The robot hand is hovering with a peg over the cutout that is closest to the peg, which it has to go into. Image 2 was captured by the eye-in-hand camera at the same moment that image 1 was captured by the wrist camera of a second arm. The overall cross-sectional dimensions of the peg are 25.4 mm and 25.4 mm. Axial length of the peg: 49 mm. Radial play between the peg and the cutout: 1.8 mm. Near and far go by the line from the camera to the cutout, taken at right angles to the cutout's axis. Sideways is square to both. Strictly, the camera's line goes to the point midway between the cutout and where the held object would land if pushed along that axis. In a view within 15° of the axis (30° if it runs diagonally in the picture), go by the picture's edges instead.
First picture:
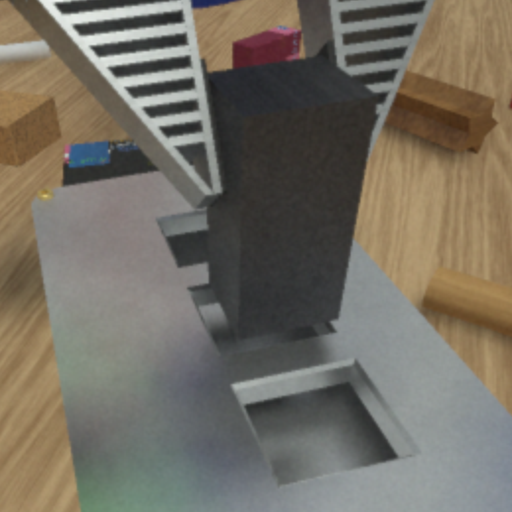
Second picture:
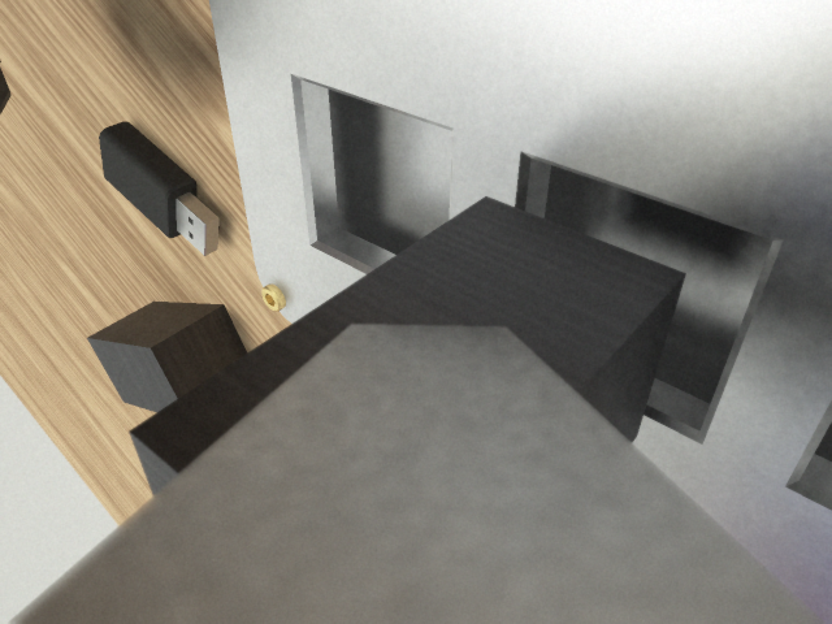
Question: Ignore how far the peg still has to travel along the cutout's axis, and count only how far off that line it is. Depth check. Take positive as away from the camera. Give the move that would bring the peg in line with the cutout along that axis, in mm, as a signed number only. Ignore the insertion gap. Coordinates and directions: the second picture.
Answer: -3.3
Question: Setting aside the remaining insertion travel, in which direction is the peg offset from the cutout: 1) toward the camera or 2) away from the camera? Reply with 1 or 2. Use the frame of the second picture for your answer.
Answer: 2
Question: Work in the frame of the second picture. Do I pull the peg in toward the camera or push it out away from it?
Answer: Pull it in toward the camera, 3.3 mm.
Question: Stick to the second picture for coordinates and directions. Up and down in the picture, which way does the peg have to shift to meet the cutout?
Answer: Down
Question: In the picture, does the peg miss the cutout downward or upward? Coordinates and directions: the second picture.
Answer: It misses upward in the picture.
